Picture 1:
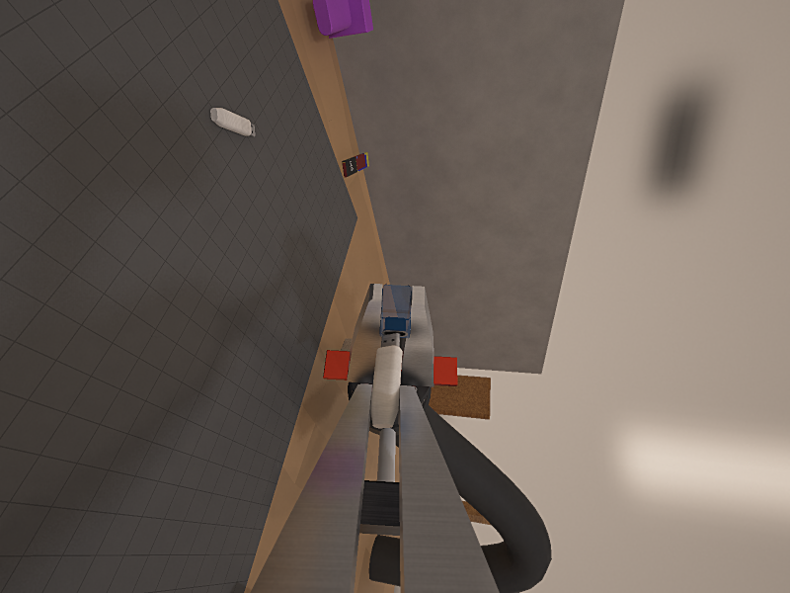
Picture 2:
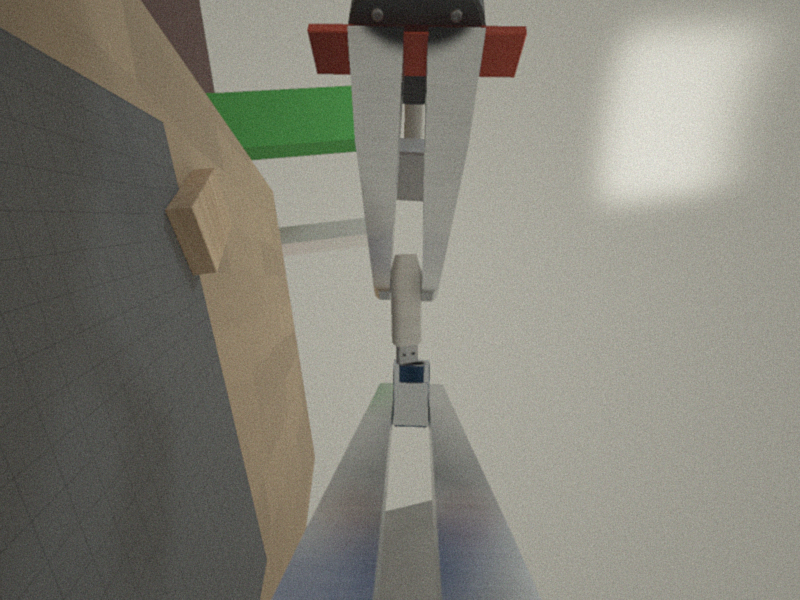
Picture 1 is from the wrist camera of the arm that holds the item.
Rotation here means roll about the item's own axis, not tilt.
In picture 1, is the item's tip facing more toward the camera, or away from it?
Away

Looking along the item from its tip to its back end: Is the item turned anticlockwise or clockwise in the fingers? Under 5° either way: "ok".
Clockwise

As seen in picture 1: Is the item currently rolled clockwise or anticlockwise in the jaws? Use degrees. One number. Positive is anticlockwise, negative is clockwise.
+27
